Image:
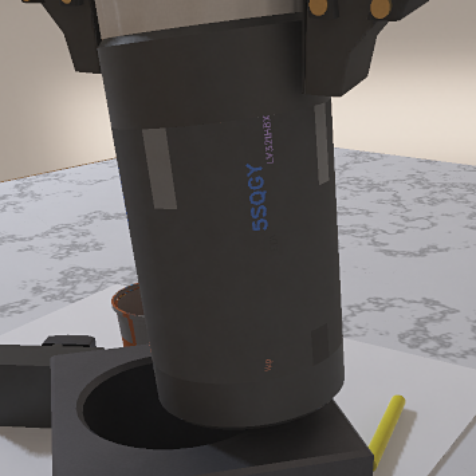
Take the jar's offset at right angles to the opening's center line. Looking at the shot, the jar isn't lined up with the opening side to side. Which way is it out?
Right
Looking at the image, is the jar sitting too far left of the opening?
No
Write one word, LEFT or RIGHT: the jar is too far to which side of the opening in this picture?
RIGHT
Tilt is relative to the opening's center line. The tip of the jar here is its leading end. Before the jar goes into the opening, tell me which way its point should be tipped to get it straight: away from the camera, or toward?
Away
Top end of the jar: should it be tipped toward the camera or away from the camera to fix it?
toward
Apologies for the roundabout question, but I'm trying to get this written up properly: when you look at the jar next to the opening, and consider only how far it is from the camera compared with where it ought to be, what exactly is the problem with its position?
It's too close to the camera
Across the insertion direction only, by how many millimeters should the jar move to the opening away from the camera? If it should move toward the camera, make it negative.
+3 mm
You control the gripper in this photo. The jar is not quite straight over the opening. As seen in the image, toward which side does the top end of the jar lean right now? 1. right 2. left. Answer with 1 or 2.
2
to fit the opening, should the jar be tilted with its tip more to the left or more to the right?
left
